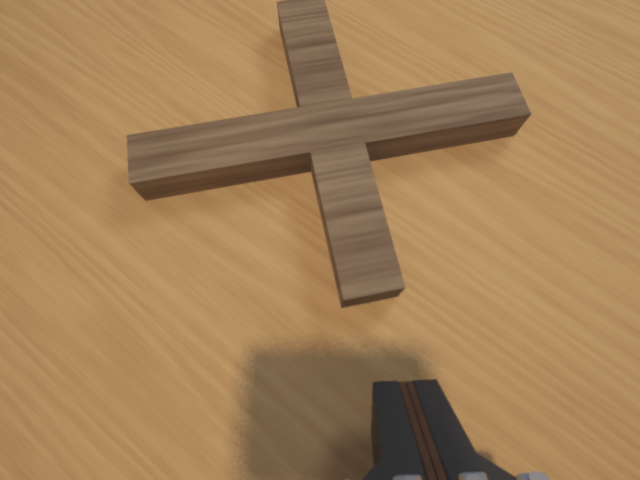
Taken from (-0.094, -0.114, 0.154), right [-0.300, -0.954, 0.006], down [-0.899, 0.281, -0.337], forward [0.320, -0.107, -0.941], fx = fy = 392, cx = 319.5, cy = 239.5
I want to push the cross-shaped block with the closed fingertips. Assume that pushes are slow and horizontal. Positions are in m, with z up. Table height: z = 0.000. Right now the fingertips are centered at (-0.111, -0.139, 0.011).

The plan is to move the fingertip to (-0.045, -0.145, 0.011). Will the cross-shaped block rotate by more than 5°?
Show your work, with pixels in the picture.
The push goes from (403, 407) to (354, 228).
In the picture, it goes mostly up.
The center of mass is at (331, 135).
The push's line passes through the center of mass.
Pushing up, through the center of mass, slides it with almost no turn.
Answer: No

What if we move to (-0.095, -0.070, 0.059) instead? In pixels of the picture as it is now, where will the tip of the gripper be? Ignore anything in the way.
(123, 451)
